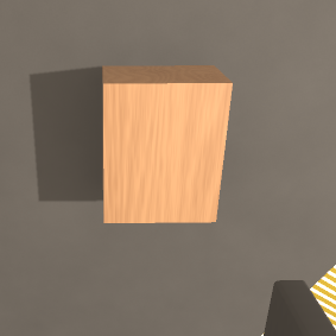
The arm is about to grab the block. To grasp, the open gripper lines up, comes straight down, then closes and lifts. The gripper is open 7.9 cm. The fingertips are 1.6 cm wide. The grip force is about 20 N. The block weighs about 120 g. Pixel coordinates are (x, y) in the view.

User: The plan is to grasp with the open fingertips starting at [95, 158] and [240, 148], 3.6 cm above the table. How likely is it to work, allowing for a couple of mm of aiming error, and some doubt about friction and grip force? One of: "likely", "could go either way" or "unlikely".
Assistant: could go either way
